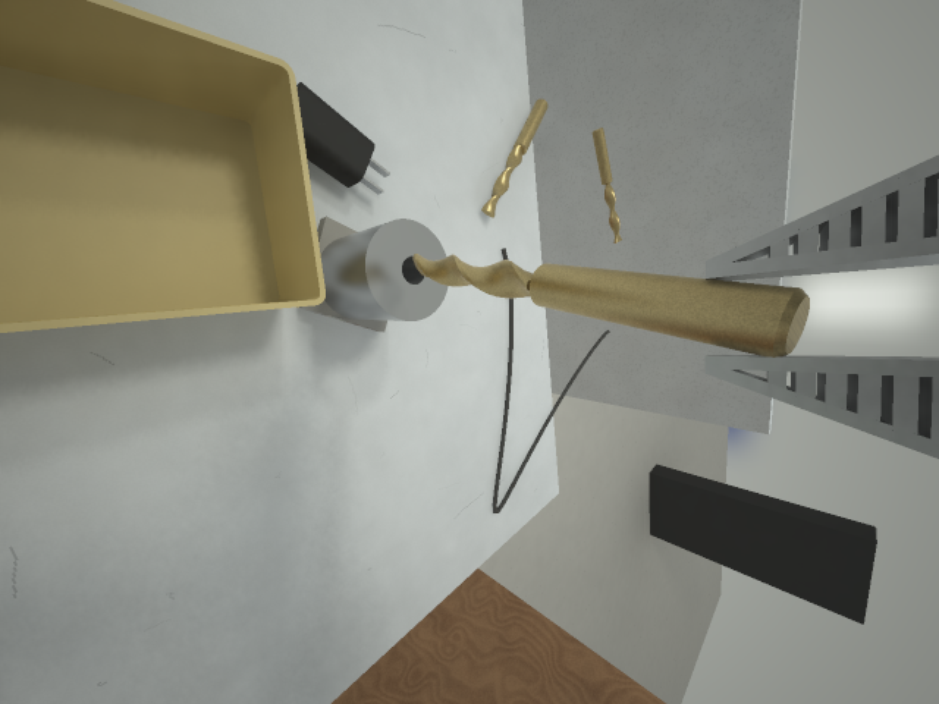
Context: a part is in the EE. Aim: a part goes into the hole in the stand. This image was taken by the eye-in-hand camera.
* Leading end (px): (422,265)
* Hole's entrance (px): (413,270)
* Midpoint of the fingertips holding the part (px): (706,318)
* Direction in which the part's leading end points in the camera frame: [-0.59, -0.26, 0.76]
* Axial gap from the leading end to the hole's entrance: 18.6 mm
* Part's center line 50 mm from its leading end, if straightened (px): (505,253)
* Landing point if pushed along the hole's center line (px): (399,269)
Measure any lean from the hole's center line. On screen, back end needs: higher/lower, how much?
Higher, 8.5°
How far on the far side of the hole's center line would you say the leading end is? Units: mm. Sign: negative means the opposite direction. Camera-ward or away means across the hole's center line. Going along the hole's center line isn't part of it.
-8.4
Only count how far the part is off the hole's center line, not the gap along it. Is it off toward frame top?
Yes
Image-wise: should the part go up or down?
Down
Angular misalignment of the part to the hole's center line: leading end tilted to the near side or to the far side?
Far side
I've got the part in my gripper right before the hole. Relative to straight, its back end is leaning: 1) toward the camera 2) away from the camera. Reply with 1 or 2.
1
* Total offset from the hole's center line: 8.6 mm
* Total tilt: 12.2°
